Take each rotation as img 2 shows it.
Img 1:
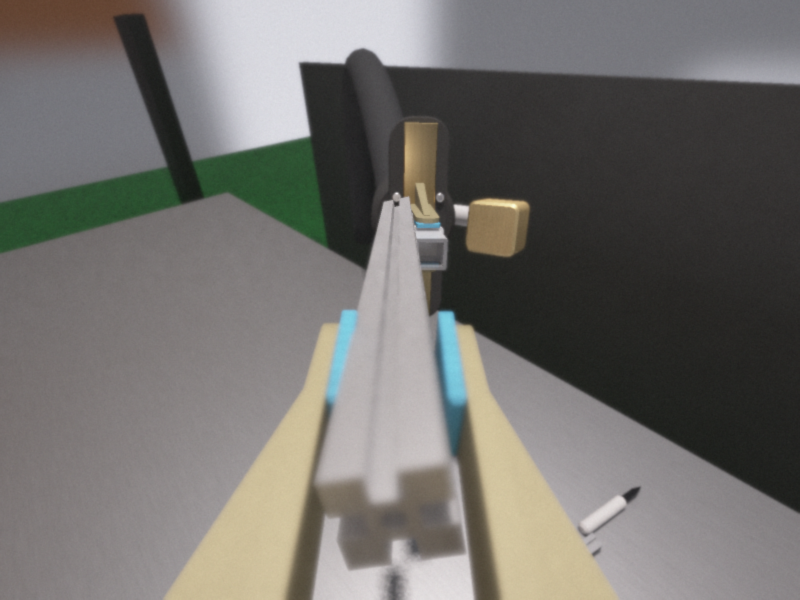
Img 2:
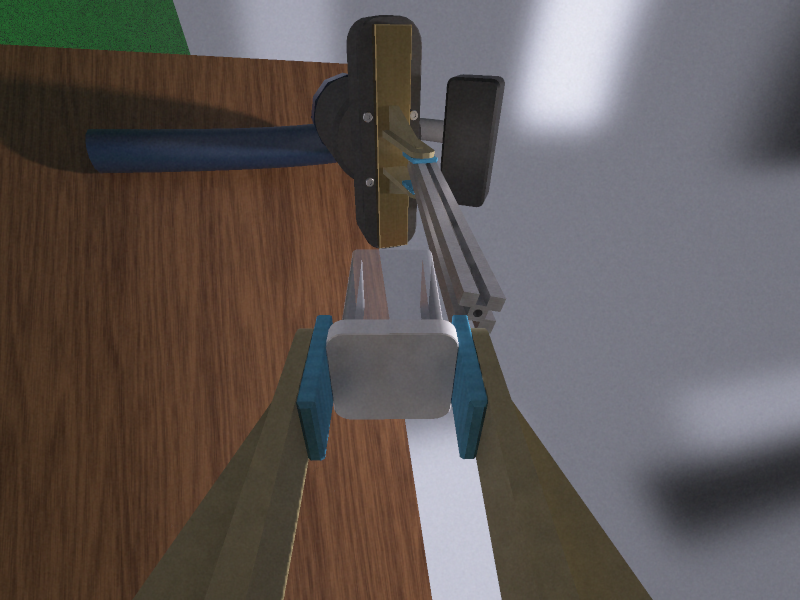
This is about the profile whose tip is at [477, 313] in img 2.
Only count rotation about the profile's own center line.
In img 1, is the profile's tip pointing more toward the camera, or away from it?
away
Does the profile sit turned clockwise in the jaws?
yes
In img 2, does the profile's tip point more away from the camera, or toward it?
toward
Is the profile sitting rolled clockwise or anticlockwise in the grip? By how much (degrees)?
clockwise, 13°
